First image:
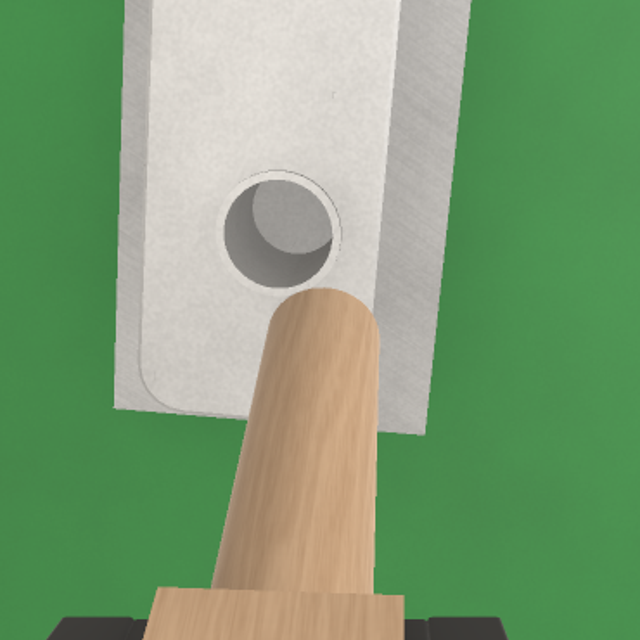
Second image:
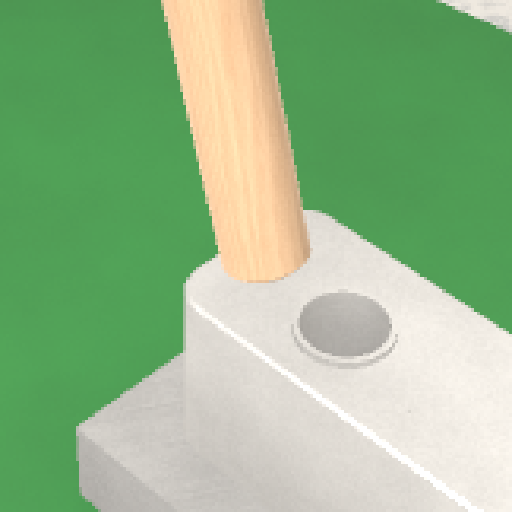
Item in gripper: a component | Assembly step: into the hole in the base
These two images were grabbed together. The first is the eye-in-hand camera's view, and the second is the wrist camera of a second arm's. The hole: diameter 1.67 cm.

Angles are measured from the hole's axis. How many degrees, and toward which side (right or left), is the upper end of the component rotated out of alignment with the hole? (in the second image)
13° to the left
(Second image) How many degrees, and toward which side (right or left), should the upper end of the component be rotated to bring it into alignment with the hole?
13° to the right
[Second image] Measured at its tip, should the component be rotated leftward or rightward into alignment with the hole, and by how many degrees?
Leftward, 13°
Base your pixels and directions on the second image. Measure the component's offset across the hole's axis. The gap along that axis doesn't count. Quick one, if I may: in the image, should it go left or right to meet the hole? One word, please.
right
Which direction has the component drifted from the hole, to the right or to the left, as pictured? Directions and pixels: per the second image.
It has drifted to the left.
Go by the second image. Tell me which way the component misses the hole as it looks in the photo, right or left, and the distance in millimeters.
Left, 14.7 millimeters
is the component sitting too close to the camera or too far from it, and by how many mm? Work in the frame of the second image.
too far from the camera, 1.0 mm
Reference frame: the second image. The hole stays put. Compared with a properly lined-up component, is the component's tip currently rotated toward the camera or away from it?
The tip is rotated 10° toward the camera.
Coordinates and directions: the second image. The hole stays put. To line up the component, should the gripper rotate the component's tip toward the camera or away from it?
Rotate the tip 10° away from the camera.
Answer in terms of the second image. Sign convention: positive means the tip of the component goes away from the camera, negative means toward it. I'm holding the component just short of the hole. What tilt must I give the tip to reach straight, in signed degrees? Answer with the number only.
10
